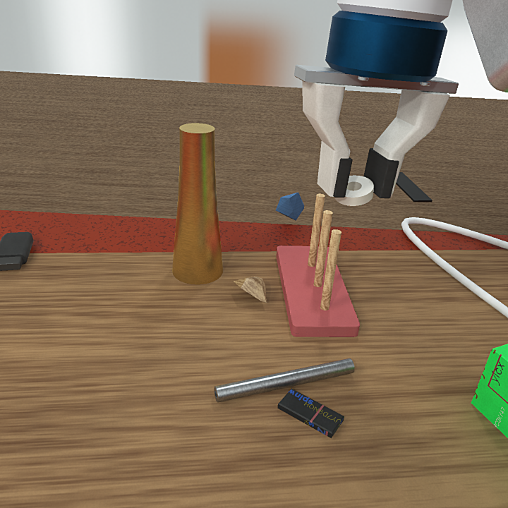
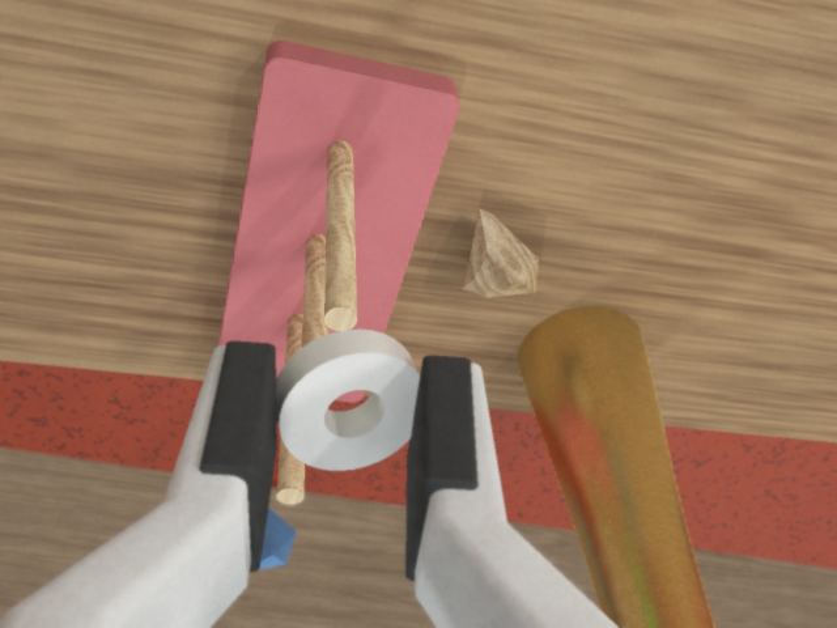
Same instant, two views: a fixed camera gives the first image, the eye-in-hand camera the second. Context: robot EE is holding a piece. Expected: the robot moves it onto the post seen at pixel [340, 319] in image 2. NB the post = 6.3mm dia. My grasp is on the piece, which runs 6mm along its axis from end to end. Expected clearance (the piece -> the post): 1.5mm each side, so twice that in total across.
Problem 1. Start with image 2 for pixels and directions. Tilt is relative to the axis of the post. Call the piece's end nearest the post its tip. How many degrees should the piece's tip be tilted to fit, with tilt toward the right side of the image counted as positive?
13°

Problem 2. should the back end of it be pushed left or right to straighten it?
left

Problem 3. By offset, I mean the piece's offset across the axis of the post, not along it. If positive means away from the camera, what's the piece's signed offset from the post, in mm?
-15.2 mm

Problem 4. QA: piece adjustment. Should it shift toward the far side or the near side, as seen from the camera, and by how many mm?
Far side, 15.2 mm
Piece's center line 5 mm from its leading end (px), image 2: x=352, y=408
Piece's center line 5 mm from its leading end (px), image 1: x=353, y=187
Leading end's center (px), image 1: x=353, y=195
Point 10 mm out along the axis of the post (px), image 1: x=338, y=217
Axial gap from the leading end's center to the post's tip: 32.4 mm
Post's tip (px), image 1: x=336, y=231
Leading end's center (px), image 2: x=345, y=388
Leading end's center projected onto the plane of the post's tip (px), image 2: x=344, y=258
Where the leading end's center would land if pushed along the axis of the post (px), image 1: x=345, y=243

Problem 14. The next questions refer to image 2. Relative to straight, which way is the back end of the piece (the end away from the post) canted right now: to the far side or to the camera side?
Camera side

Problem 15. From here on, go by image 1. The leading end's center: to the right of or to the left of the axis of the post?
Right

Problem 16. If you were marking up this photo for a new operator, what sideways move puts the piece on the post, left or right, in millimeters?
Left, 6.6 mm
